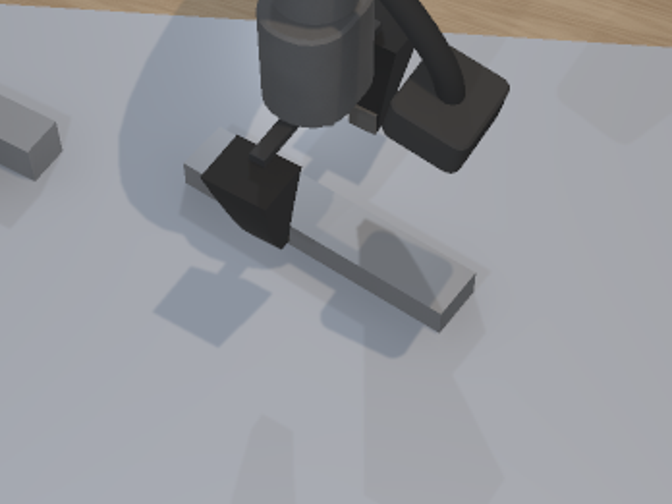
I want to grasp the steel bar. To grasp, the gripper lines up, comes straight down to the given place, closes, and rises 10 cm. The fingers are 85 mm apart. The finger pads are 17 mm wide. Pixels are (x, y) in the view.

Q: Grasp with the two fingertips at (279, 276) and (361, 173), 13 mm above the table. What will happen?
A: It's held firmly, and lifts cleanly.
